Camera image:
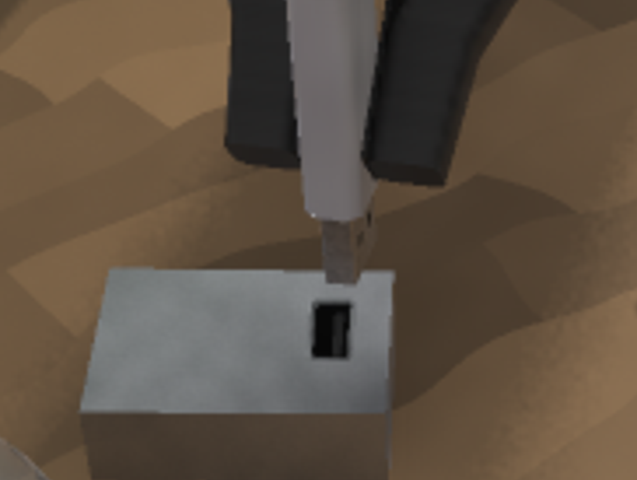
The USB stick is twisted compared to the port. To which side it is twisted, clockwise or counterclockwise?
Clockwise
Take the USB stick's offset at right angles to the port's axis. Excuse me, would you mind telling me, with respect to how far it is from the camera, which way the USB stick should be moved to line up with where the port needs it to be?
Nearer the camera
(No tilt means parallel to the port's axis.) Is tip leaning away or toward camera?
toward
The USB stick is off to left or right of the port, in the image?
Right
